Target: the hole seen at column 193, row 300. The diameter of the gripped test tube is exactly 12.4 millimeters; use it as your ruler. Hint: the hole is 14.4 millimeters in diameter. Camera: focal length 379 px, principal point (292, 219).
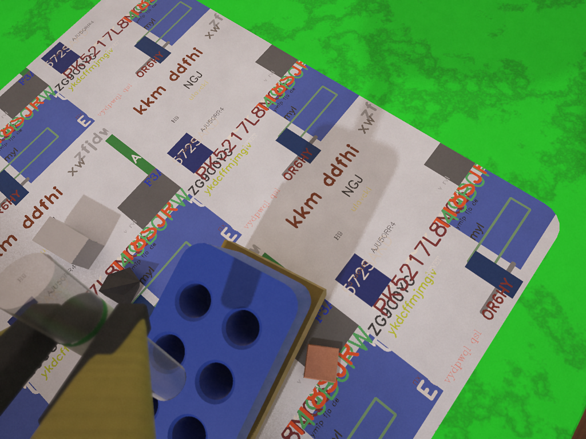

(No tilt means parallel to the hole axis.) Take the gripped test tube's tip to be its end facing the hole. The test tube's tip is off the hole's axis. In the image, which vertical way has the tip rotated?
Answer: Down

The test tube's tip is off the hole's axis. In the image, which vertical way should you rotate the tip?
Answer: Up

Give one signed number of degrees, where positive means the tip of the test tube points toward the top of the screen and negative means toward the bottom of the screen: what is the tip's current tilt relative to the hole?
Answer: -27

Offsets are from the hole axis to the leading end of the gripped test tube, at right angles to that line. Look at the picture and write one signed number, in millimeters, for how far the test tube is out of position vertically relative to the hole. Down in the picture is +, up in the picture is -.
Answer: +26 mm

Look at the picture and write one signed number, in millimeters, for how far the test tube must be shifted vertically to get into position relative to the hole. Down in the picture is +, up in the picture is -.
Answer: -26 mm
